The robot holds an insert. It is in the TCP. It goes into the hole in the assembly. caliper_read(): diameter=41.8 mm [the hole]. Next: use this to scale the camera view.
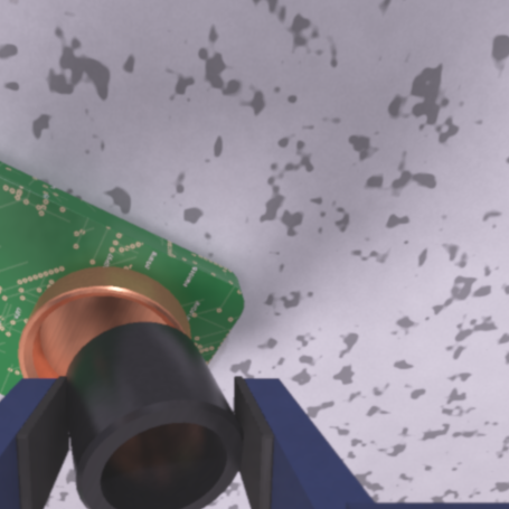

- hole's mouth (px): [106, 365]
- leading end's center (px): [135, 382]
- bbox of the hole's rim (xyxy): [30, 299, 180, 421]
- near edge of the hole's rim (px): [113, 300]
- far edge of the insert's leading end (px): [128, 434]
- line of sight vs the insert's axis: 40°
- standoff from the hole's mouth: 8.1 mm
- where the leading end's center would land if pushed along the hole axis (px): [137, 364]
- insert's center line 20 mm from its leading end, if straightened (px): [131, 436]
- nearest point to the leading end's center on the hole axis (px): [102, 382]
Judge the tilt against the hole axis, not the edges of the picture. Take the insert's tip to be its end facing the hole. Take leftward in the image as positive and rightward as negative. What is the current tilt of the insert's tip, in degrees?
15°
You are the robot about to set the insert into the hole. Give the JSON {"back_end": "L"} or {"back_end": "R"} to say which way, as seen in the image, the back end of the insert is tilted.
{"back_end": "R"}
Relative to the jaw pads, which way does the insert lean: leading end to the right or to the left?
left
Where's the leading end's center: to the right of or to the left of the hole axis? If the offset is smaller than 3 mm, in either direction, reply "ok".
right
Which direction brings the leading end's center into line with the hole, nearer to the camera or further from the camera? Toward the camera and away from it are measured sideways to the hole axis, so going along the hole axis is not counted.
further
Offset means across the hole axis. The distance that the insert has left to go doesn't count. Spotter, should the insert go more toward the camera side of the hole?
No
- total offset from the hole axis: 8.7 mm
